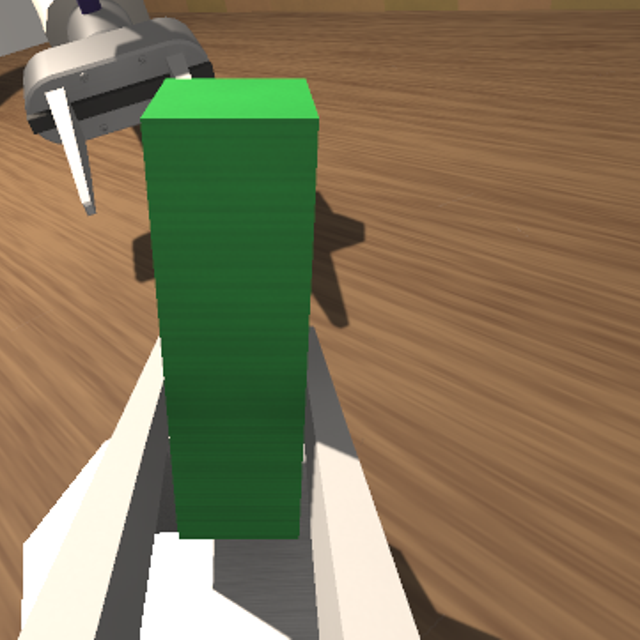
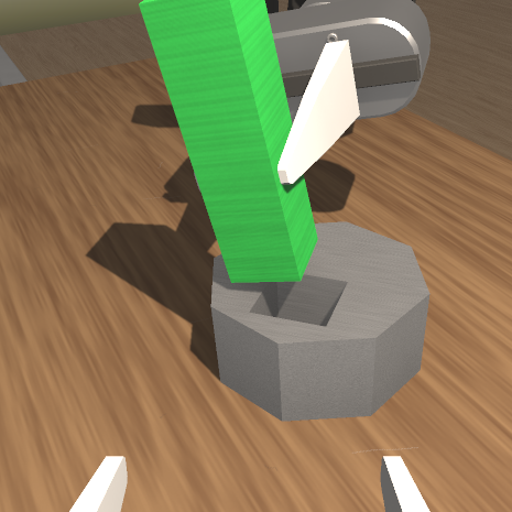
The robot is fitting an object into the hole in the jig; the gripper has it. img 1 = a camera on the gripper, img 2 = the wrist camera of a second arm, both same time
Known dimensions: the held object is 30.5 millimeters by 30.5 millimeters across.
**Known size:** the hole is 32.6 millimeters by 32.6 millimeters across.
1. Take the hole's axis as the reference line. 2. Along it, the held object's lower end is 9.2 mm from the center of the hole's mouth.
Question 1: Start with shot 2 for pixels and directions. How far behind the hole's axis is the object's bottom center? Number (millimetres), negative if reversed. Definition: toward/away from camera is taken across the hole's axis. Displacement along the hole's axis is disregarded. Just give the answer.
14
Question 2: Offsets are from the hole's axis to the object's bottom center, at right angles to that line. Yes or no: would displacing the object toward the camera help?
Yes
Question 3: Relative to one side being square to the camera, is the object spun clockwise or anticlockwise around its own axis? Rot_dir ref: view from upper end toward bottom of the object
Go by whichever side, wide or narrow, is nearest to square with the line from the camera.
clockwise
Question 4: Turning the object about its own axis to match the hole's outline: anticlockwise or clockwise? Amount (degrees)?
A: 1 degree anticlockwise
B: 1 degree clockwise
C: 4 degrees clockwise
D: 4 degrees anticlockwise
C
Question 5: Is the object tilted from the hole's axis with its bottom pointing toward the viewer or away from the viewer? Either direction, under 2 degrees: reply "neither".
neither
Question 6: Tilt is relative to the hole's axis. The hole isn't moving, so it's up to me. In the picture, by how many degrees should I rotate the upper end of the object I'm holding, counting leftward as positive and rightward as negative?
-11°
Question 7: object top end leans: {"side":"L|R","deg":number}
{"side":"L","deg":11}
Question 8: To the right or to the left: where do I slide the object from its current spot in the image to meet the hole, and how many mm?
To the right, 10 mm
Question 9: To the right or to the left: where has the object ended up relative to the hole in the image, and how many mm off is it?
To the left, 10 mm
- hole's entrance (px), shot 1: (203, 479)
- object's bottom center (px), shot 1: (240, 487)
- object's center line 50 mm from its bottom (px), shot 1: (237, 342)
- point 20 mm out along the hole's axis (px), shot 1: (187, 434)
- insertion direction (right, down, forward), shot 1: [0.18, 0.86, 0.48]
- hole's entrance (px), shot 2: (299, 296)
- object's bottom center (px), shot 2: (275, 260)
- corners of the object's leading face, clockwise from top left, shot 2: (253, 242), (317, 239), (300, 281), (231, 282)
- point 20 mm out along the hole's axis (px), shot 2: (298, 255)
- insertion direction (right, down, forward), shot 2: [0.04, 0.78, 0.62]
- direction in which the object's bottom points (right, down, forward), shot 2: [0.23, 0.76, 0.61]
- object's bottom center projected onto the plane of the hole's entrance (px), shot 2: (276, 278)
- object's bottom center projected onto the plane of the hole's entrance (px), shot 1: (246, 507)
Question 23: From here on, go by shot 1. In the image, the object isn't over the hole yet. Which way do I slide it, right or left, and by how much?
Left, 9 mm
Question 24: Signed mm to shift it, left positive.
9 mm
